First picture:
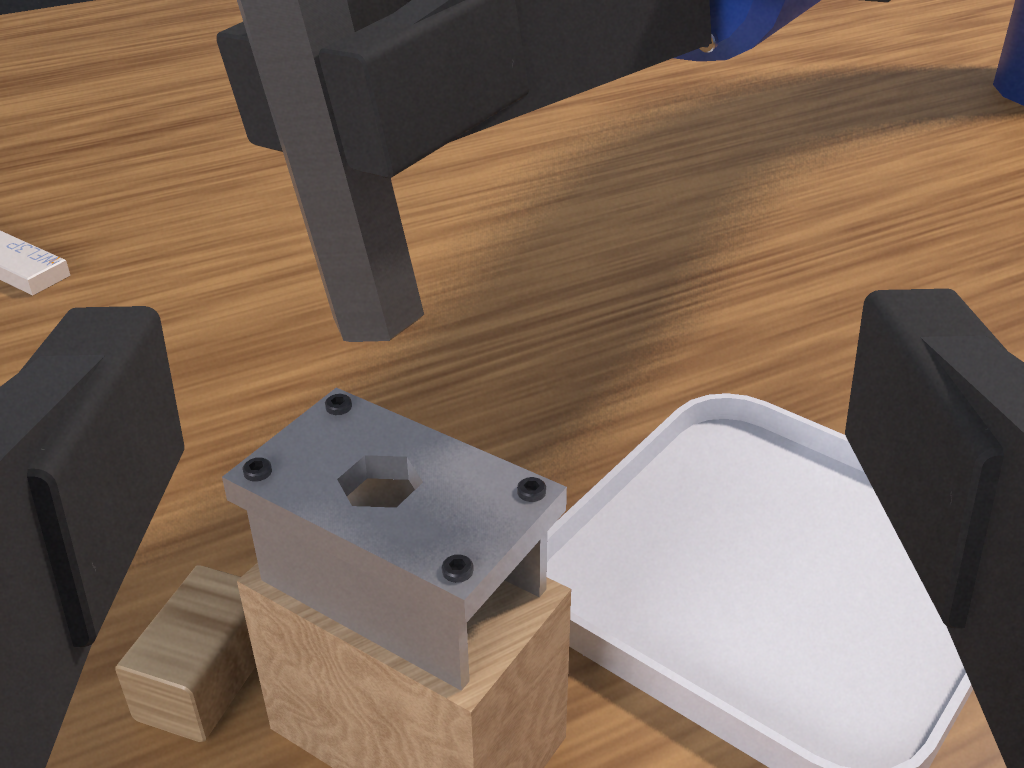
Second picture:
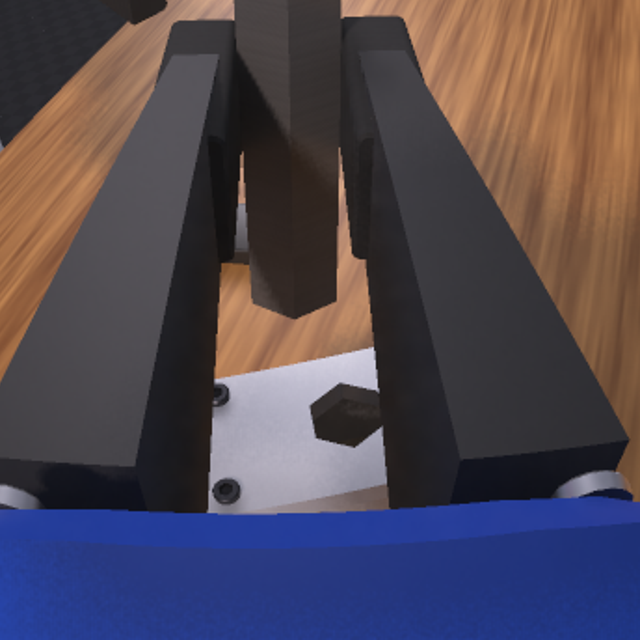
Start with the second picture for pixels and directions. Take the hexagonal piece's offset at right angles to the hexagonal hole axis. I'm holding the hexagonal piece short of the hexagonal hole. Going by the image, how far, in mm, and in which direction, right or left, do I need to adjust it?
5.7 mm, right
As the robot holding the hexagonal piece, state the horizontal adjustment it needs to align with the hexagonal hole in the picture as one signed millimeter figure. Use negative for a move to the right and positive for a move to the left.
-5.7 mm
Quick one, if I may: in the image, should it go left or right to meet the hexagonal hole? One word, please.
right
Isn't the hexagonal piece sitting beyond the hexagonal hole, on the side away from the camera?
Yes
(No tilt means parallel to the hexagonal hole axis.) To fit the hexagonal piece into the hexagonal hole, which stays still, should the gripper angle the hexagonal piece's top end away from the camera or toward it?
Angle the top end 4 degrees toward the camera.
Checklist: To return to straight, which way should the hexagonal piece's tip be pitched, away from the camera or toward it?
The tip should be pitched 4° away from the camera.
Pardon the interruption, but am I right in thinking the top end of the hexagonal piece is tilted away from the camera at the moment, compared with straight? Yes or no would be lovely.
Yes
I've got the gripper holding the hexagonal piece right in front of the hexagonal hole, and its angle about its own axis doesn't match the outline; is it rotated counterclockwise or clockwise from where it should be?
It's rotated 7° clockwise from where it should be.
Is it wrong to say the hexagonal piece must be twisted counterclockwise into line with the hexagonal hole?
No
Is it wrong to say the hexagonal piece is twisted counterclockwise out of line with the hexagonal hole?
Yes
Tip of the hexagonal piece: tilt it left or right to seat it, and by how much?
Right by 8°
